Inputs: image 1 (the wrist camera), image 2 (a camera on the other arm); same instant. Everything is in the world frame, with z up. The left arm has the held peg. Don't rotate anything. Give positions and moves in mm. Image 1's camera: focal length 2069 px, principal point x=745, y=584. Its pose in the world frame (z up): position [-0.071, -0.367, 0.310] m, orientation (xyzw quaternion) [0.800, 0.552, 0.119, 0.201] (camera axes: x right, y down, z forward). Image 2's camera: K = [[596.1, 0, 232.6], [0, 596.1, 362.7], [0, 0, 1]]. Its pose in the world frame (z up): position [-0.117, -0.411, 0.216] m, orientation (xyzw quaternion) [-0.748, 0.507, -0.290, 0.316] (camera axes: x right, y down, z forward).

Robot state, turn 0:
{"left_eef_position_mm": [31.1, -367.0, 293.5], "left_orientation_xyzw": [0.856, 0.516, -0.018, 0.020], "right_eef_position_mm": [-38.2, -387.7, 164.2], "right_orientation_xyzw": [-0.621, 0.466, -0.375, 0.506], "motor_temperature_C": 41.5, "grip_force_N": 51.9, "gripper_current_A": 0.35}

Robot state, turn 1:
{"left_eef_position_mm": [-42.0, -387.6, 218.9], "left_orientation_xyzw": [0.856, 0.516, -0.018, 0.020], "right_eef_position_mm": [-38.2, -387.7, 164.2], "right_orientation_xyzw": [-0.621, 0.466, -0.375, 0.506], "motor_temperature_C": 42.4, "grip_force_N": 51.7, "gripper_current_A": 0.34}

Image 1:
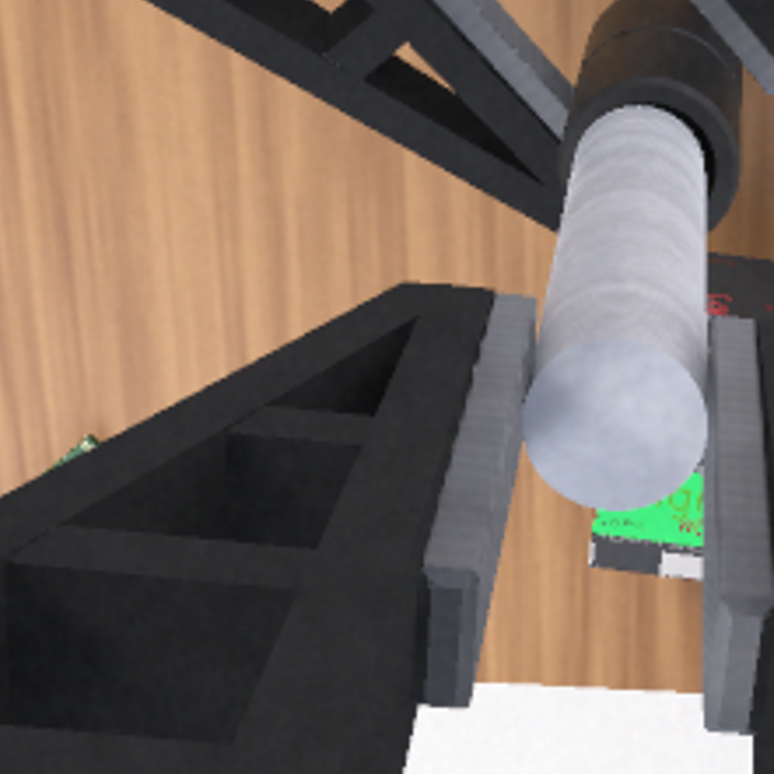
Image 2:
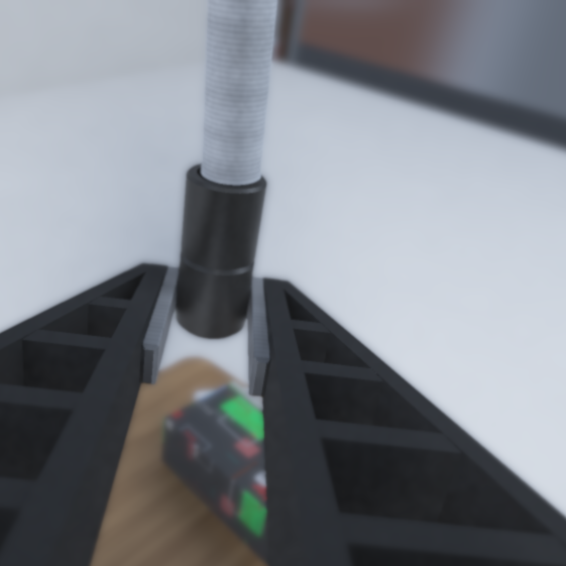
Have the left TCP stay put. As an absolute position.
[-42.0, -387.6, 218.9]

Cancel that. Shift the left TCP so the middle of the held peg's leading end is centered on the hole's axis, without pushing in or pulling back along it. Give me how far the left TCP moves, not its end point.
[0.2, 0.6, 0.0]
